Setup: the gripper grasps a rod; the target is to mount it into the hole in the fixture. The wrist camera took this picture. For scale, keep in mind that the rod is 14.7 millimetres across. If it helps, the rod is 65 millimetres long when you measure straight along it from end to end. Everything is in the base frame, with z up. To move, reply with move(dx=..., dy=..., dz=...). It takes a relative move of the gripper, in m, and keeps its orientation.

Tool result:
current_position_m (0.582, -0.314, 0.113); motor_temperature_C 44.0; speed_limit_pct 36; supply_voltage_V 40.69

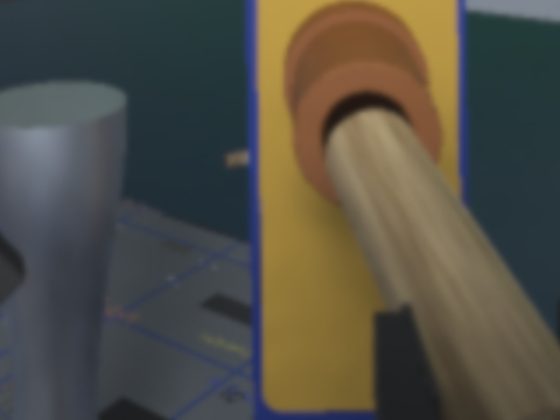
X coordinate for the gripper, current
0.582 m
